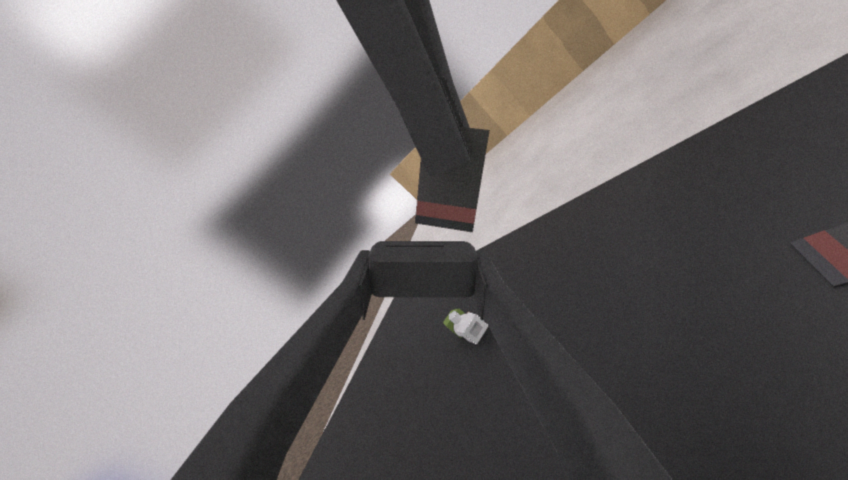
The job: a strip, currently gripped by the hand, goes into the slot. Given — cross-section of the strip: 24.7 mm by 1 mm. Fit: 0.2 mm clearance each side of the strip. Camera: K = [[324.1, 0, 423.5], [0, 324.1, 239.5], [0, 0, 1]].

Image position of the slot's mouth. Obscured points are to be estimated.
(415, 245)

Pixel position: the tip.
(443, 227)

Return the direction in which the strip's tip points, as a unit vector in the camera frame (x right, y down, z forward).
[-0.09, 0.92, 0.39]

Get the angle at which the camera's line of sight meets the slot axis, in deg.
63

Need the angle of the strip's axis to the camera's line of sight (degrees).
70

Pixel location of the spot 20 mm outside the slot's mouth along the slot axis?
(414, 201)

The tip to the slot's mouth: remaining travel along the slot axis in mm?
8.5 mm

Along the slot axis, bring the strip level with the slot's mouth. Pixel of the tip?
(442, 245)

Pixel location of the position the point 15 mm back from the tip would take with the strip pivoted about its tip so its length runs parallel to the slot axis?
(444, 193)

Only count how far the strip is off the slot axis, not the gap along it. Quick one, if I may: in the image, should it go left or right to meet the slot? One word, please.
left

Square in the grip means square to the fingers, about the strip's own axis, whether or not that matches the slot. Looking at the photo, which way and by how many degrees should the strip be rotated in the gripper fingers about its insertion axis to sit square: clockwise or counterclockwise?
clockwise, 14°

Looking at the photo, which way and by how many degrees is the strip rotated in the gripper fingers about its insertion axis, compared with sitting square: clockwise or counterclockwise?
counterclockwise, 14°

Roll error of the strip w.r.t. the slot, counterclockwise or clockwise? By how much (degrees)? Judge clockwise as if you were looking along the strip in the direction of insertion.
11 deg clockwise

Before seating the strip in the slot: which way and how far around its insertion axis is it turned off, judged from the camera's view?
clockwise 11°

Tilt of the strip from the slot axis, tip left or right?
Left

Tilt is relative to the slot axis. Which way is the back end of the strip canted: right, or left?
It's canted right.

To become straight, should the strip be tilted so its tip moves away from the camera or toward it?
It should be tilted so its tip moves away from the camera.

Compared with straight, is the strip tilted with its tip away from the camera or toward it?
It's tilted with its tip toward the camera.
